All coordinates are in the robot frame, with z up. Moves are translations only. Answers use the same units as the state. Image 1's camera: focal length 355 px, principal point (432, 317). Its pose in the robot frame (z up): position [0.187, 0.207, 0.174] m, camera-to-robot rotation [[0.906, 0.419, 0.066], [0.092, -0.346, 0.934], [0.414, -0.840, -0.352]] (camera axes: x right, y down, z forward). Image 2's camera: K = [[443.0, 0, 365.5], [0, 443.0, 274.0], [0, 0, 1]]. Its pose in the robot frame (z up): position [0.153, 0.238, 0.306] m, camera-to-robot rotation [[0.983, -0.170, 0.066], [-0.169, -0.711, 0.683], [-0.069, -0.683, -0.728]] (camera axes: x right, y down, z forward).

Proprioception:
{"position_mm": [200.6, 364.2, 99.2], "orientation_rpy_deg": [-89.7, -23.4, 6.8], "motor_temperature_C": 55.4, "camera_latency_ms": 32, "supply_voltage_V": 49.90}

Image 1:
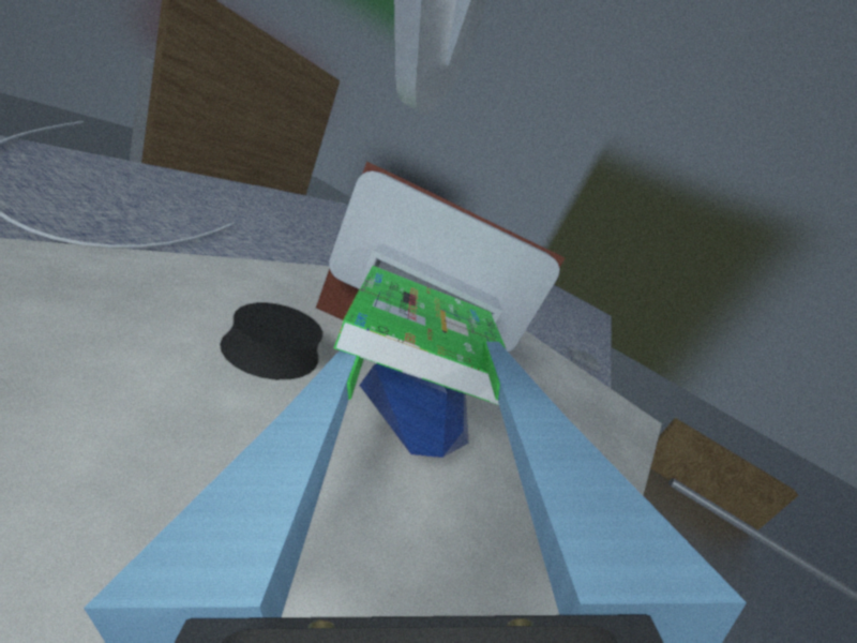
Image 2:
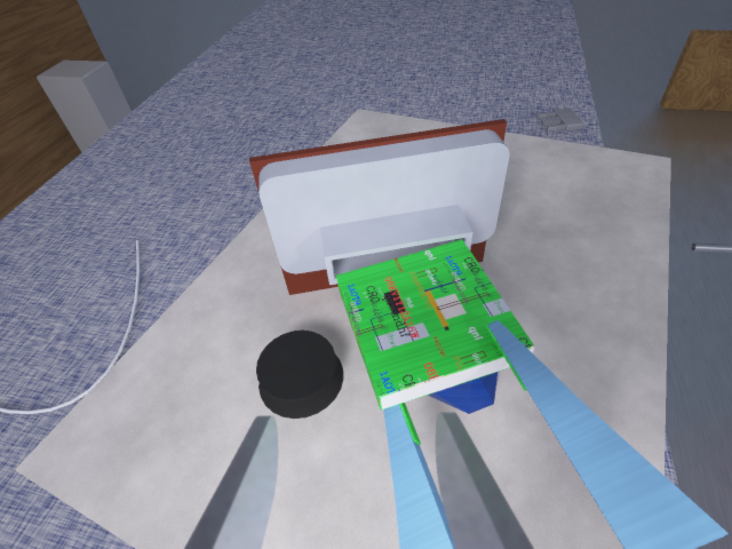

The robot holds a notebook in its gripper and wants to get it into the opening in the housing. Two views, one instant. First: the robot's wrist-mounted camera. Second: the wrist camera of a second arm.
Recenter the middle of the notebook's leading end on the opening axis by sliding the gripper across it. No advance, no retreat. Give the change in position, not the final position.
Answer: [0.8, 0.0, -1.0]
